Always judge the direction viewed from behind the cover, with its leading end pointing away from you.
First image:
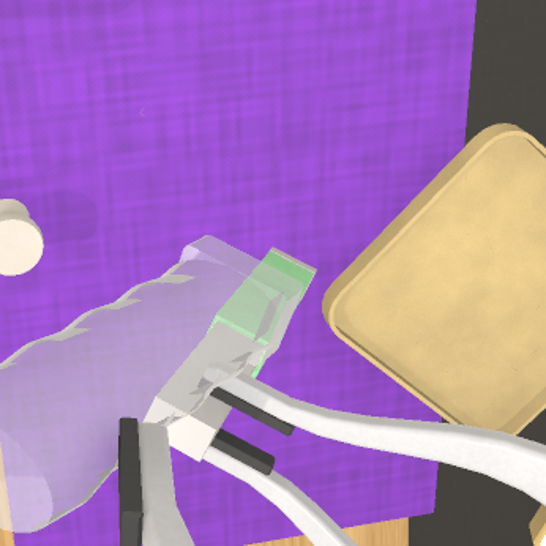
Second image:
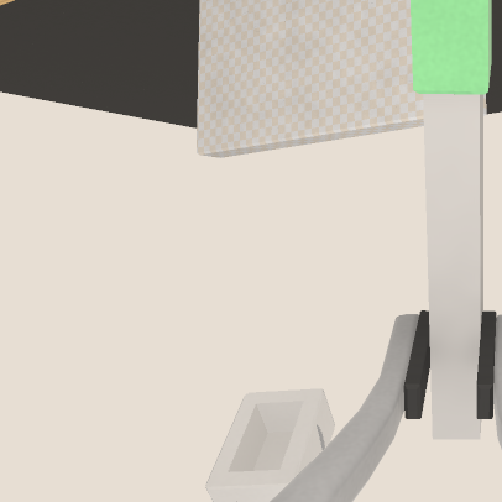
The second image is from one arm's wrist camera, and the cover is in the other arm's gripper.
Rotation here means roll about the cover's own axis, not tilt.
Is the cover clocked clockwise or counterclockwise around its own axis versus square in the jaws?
clockwise
